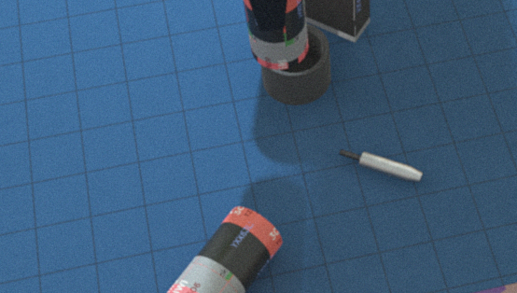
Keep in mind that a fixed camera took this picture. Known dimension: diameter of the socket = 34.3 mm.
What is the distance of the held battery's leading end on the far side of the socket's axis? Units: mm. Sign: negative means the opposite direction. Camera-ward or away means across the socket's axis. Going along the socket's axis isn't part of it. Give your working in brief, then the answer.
Tip at [279, 46], socket at [294, 48]
Gap along the axis ≈ 19.0 mm
Pushed straight in, it lands at [281, 67]
Its miss has a component of 17.5 px toward the camera
Scale that way ≈ 1.31 px/mm
Offset = 17.5 / 1.31 = 13.4 mm
So: -13.4
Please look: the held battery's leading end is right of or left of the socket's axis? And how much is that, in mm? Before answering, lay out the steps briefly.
Tip at [279, 46], socket at [294, 48]
Gap along the axis ≈ 19.0 mm
Pushed straight in, it lands at [281, 67]
Its miss has a component of 14.0 px left
Scale that way ≈ 1.68 px/mm
Offset = 14.0 / 1.68 = 8.3 mm
So: 8.3 mm left
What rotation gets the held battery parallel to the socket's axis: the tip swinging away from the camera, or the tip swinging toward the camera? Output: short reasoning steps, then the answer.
Tip at [279, 46]
10 mm back along its center line: [278, 36]
If it were straight, that would be at [278, 35]
The difference has a component of 0.7 px toward the camera
At about 1.35 px/mm, that's 0.7 / 1.35 = 0.5 mm
Its top leans asin(0.5 / 10) = 3° that way, so its tip points away from the camera
So: toward
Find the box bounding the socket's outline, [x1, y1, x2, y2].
[265, 26, 322, 70]
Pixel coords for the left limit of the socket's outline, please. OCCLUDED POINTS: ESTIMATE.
[265, 50]
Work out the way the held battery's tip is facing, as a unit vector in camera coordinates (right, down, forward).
[-0.01, 0.51, 0.86]
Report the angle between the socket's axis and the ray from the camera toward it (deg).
40
